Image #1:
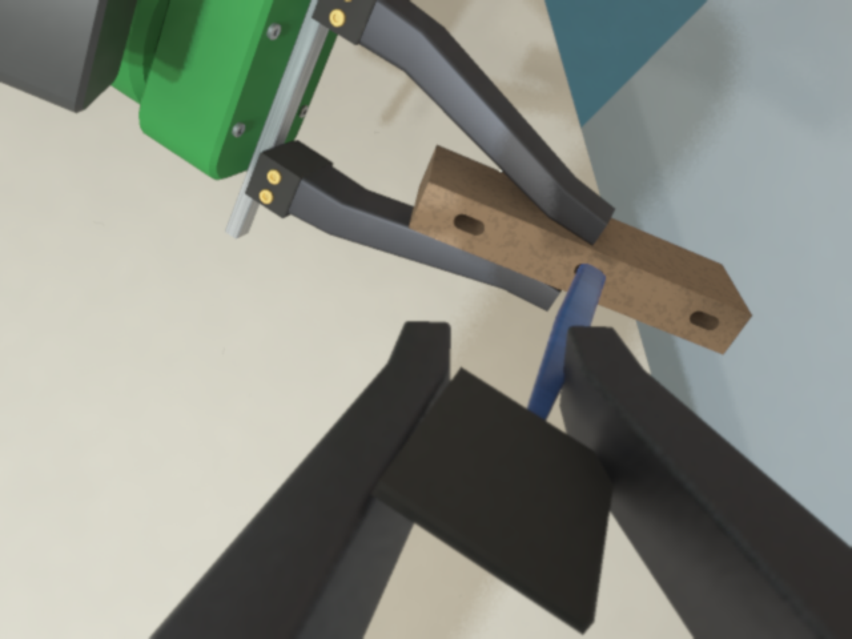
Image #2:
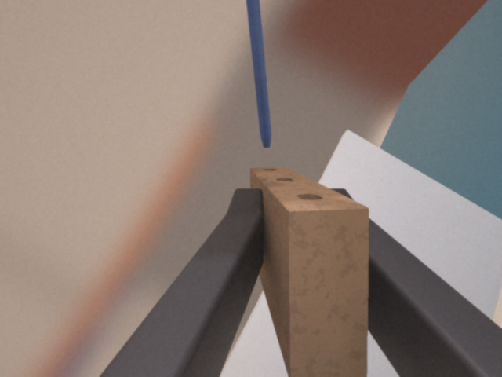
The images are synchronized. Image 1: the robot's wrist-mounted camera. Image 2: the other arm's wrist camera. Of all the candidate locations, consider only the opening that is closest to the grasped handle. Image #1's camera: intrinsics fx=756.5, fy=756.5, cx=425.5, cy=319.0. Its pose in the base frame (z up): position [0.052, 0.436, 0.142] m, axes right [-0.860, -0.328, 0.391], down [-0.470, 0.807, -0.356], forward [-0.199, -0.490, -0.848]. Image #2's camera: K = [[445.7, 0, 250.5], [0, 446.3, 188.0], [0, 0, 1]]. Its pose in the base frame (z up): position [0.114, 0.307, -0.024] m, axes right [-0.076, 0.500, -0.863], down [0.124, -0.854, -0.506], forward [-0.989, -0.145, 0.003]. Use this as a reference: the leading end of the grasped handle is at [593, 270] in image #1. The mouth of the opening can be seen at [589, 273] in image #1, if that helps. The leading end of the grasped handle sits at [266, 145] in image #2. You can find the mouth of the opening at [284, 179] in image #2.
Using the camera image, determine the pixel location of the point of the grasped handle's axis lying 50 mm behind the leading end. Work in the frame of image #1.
[573, 321]
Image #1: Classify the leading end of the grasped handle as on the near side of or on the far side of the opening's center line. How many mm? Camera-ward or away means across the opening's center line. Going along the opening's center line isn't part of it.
near side, 7 mm
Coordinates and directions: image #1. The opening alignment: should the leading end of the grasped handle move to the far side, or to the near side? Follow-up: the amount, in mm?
far side, 7 mm
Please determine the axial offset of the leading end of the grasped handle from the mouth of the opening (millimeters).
11 mm
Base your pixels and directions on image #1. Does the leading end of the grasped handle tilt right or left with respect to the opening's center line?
right
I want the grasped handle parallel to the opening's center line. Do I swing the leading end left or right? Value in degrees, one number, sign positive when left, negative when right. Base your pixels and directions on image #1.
8
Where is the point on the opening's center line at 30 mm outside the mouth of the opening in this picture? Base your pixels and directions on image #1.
[601, 323]
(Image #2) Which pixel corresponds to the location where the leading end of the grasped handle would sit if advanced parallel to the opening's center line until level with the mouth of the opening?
[267, 181]
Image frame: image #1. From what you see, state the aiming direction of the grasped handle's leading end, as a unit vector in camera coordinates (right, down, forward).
[0.30, -0.30, 0.91]
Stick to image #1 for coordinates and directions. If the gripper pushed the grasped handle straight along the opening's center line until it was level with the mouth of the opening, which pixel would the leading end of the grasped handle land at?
[589, 253]
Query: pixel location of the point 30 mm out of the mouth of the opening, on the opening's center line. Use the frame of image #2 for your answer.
[283, 85]
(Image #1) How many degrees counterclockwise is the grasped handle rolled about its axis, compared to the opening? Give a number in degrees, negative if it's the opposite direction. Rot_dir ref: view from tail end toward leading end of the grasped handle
-4
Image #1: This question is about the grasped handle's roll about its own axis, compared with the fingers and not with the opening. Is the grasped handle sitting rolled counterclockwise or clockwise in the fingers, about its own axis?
clockwise
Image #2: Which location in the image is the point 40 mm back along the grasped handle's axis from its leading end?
[253, 8]
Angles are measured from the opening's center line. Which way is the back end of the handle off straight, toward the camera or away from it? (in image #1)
Toward the camera, by 15°.
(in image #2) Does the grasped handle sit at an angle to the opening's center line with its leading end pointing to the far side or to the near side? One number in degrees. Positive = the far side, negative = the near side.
17
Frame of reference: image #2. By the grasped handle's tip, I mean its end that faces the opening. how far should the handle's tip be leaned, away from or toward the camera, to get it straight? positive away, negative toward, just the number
-17°
